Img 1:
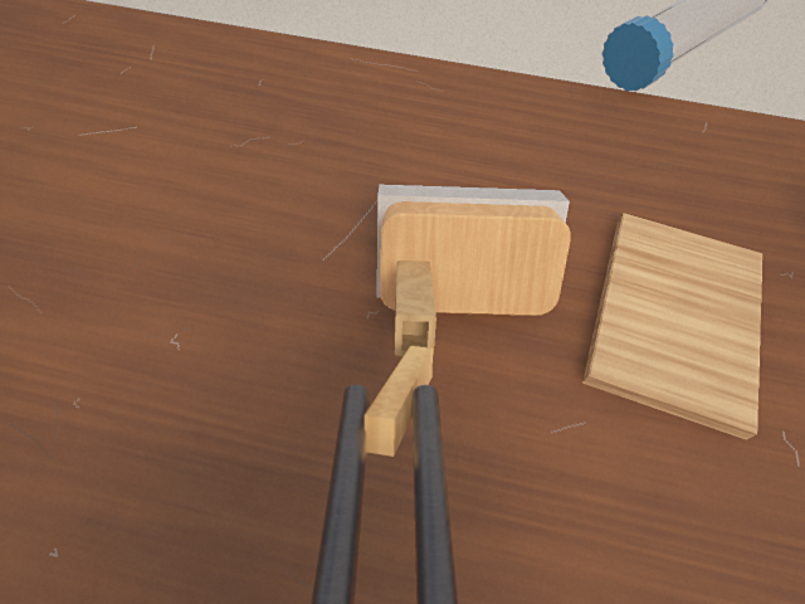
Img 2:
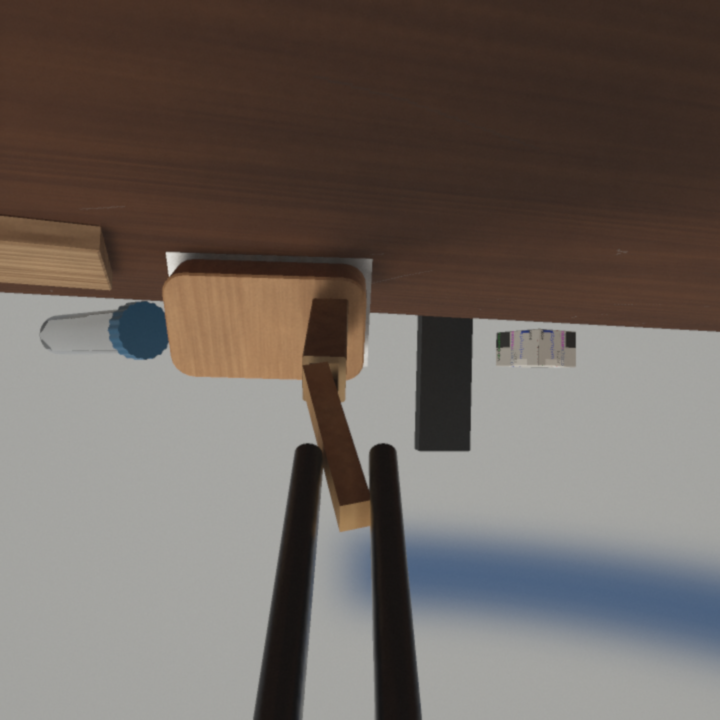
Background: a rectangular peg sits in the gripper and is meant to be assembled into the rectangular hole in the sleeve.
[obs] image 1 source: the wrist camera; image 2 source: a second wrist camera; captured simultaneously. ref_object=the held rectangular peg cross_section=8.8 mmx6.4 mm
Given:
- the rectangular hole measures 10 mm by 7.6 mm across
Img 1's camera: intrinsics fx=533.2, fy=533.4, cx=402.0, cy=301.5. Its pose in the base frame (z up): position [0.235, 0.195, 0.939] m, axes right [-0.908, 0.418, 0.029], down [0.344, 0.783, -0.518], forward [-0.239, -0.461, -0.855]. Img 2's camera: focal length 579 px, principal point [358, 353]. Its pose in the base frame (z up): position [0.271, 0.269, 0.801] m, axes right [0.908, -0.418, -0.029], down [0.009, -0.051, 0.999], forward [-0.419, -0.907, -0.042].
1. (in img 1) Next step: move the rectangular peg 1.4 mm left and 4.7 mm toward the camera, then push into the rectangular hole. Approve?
Not yet. Swing the rectangular peg's back end 13° right and 13° away from the camera, pivoting on its tip. Then make that move, and push it straight in.
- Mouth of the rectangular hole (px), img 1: [415, 336]
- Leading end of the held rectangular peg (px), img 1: [421, 361]
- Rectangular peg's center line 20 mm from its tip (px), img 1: [404, 391]
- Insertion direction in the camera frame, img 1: [0.00, -0.47, 0.88]
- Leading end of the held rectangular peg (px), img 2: [315, 376]
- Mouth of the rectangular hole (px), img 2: [324, 379]
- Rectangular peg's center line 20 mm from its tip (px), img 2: [332, 434]
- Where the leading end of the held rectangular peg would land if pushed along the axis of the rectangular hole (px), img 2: [317, 364]
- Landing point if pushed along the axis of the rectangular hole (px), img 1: [420, 349]
